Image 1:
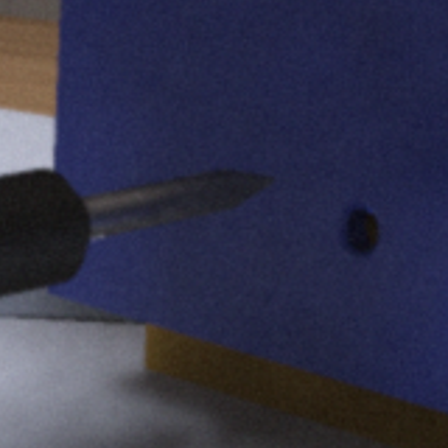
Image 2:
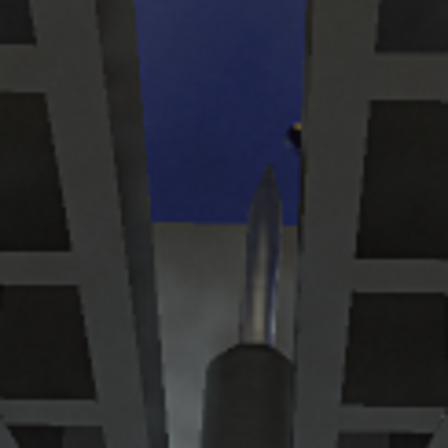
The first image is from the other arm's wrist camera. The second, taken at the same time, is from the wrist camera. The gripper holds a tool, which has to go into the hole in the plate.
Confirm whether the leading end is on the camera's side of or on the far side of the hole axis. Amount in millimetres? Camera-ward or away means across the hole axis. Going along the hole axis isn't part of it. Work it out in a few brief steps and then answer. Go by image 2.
Image 2: leading end at [269, 164], hole at [305, 139]
Image 1: leading end at [273, 179], hole at [358, 230]
Let g be the gap along the axis, d the offset away from image 2's camera, and s the offset to the right in image 2
s ≈ -3.8 mm
In image 2 it looks 2.5 mm out along the axis: 0.74 g + 0.67 d + 0.01 s = 2.5
In image 1 it looks -5.5 mm across the axis (down is positive): 0.96 d + 0.27 s = -5.5
Solving: g = 7.6 mm, d = -4.7 mm
So: 4.7 mm to the camera's side
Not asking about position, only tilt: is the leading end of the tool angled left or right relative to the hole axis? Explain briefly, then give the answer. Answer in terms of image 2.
Leading end at [269, 164]
30 mm back along its center line: [249, 423]
If it were straight, that would be at [264, 410]
The difference has a component of 15.2 px left
At about 10.15 px/mm, that's 15.2 / 10.15 = 1.5 mm
Its tail end leans asin(1.5 / 30) = 3° that way, so its leading end points right
So: Right
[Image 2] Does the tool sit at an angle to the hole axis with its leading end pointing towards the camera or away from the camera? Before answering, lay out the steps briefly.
Leading end at [269, 164]
30 mm back along its center line: [249, 423]
If it were straight, that would be at [264, 410]
The difference has a component of 14.5 px away from the camera
At about 5.62 px/mm, that's 14.5 / 5.62 = 2.6 mm
Its tail end leans asin(2.6 / 30) = 5° that way, so its leading end points towards the camera
So: Towards
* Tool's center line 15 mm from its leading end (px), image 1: [141, 206]
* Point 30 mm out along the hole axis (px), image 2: [303, 373]
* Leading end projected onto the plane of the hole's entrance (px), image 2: [270, 108]
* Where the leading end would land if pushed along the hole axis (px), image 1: [330, 173]
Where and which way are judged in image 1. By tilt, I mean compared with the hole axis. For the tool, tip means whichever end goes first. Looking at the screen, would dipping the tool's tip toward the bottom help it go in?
Yes
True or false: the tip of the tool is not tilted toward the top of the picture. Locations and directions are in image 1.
False
